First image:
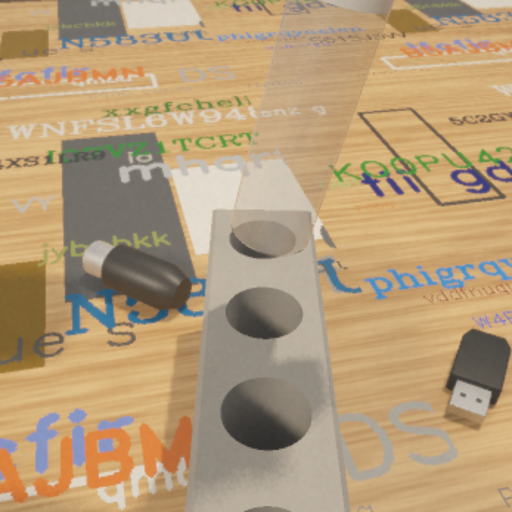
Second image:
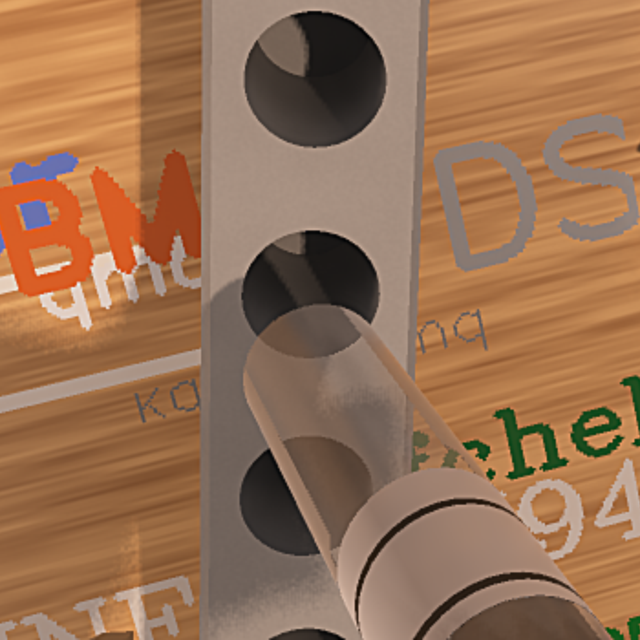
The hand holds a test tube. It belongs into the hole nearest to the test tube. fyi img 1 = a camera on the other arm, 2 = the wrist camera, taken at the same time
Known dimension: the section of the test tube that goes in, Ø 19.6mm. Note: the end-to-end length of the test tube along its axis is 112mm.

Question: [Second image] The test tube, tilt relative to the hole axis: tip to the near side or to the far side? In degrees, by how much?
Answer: 1° to the far side
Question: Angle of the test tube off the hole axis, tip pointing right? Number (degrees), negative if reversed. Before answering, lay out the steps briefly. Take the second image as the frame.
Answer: Tip at [313, 369]
50 mm back along its center line: [414, 531]
If it were straight, that would be at [317, 554]
The difference has a component of 97.9 px right
At about 9.33 px/mm, that's 97.9 / 9.33 = 10.5 mm
Its rear end leans asin(10.5 / 50) = 12° that way, so its tip points left
Answer: -12
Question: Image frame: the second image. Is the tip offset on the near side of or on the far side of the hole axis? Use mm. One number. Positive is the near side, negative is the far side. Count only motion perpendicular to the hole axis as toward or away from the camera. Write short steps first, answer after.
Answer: The second image: tip at [313, 369], hole at [311, 294]
The first image: tip at [268, 234], hole at [264, 311]
Let g be the gap along the axis, d the offset away from the second image's camera, and s the offset to the right in the second image
s ≈ 0.1 mm
In the second image it looks 10.3 mm out along the axis: 0.35 g + 0.94 d = 10.3
In the first image it looks 18.9 mm out along the axis: 0.74 g - 0.67 d + 0.06 s = 18.9
Solving: g = 26.5 mm, d = 1.1 mm
Answer: -1.1
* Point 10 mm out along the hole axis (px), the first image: [265, 283]
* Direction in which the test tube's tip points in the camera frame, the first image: [-0.22, 0.77, 0.60]
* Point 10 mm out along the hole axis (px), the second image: [311, 318]
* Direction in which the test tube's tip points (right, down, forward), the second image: [-0.40, -0.20, 0.89]
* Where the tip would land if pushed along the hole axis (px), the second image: [311, 301]
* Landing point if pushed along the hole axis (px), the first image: [264, 314]
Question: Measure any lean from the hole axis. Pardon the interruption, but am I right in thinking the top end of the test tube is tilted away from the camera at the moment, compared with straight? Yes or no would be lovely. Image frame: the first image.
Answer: Yes
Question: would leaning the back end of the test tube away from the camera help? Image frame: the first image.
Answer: no
